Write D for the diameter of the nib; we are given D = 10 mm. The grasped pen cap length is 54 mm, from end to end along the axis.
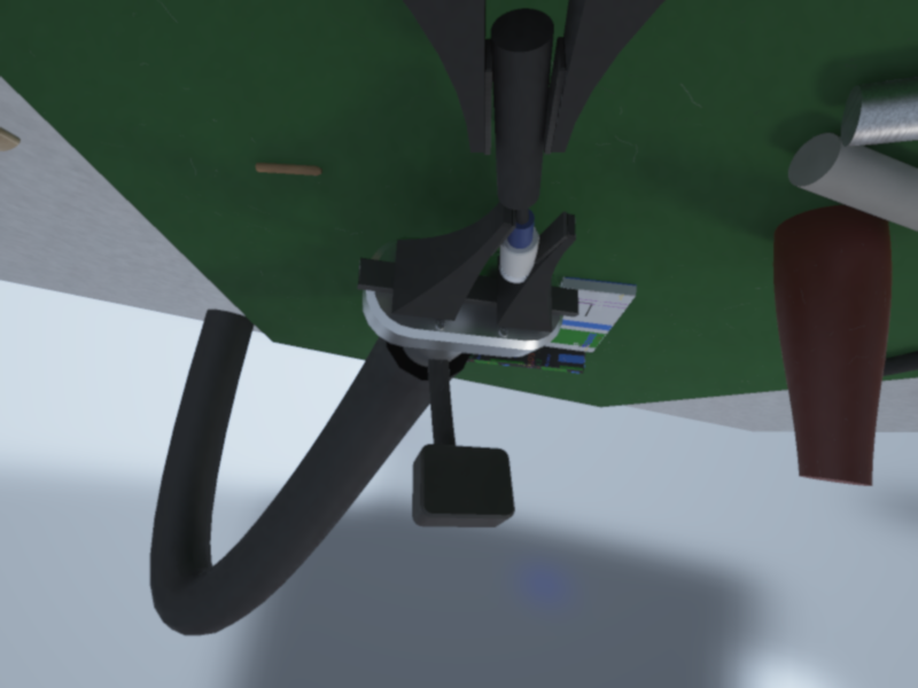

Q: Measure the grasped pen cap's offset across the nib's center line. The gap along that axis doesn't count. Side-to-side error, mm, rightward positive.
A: -1.9 mm
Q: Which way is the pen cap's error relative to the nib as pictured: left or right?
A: Left
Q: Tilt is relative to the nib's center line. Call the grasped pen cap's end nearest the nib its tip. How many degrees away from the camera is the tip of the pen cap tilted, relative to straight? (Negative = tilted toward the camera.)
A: -5.8°
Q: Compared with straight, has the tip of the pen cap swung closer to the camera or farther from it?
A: closer
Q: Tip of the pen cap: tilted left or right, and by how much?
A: Right by 2.3°
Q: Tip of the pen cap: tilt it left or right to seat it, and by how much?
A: Left by 2.3°
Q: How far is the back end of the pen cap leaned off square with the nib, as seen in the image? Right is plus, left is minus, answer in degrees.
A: -2.3°
